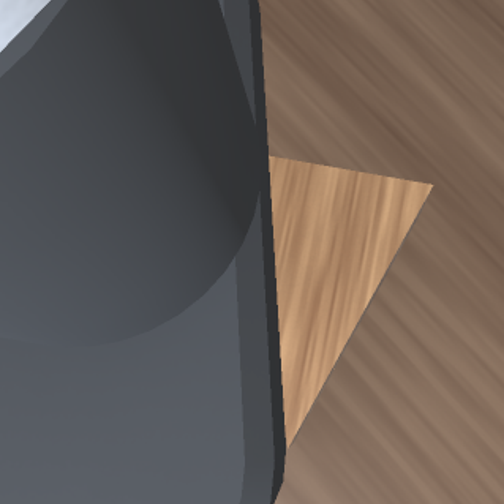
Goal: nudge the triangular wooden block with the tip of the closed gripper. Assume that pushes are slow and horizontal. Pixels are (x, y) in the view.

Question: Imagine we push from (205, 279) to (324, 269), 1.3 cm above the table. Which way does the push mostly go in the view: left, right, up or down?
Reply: right

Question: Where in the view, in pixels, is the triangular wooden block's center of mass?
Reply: (325, 266)

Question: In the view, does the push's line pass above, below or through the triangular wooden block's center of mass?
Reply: Through it

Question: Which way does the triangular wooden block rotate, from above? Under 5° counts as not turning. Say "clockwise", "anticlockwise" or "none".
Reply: none
